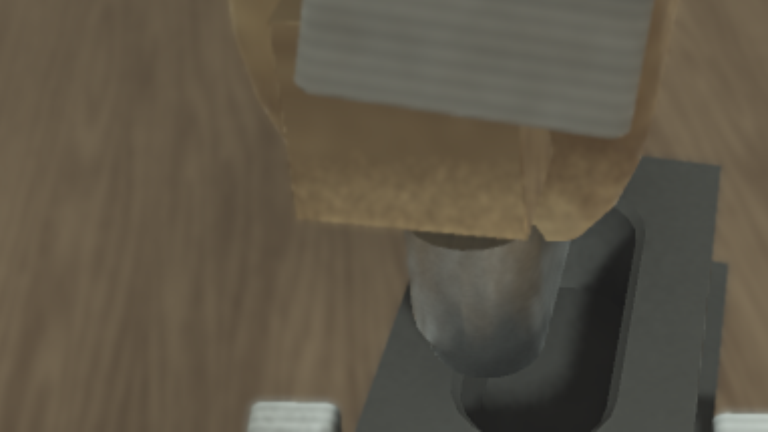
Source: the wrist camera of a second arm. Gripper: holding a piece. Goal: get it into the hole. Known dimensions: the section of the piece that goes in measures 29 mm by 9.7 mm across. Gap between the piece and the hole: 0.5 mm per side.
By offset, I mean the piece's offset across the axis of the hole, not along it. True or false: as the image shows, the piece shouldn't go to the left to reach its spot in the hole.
True
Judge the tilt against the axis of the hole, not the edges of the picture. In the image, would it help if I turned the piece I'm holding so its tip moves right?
No
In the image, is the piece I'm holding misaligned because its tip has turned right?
Yes
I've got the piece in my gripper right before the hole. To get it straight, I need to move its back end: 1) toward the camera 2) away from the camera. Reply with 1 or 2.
2
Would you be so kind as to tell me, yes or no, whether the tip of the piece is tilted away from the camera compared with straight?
Yes
